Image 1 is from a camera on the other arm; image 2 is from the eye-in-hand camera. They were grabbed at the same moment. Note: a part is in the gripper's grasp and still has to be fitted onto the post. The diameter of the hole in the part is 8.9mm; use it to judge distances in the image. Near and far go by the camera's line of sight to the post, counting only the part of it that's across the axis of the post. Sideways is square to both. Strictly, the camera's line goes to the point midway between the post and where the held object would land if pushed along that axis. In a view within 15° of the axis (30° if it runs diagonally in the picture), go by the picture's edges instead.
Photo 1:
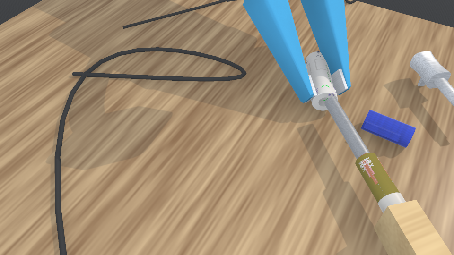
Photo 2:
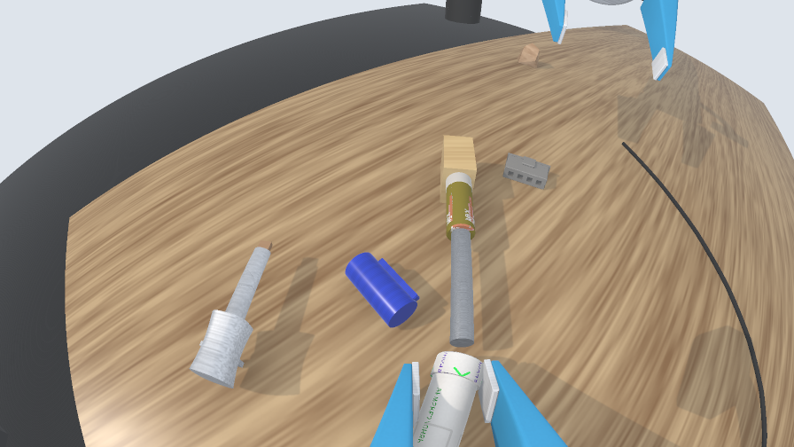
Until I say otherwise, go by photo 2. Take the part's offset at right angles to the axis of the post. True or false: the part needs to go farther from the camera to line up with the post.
False
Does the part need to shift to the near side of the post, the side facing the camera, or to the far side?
near
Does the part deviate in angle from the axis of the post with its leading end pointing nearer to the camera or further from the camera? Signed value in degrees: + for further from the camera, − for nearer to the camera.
+2.4
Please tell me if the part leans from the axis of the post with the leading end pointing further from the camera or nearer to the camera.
further
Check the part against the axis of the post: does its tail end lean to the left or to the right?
left
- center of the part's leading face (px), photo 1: (324, 102)
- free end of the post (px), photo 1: (330, 101)
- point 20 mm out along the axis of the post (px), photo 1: (319, 82)
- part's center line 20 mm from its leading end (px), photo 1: (320, 83)
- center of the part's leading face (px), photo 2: (461, 361)
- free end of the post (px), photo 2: (461, 342)
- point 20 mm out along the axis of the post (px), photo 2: (460, 397)
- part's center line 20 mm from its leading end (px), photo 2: (444, 413)
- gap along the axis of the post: 5.4 mm
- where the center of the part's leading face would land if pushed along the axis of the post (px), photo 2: (461, 348)
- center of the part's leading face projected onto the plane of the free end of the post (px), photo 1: (327, 107)
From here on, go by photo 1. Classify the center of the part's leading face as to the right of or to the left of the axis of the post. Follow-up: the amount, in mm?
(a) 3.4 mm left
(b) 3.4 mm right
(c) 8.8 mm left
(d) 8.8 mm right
a
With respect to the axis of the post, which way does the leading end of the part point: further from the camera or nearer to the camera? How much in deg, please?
8.1° nearer
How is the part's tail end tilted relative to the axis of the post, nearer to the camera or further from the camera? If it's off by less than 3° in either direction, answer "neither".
further
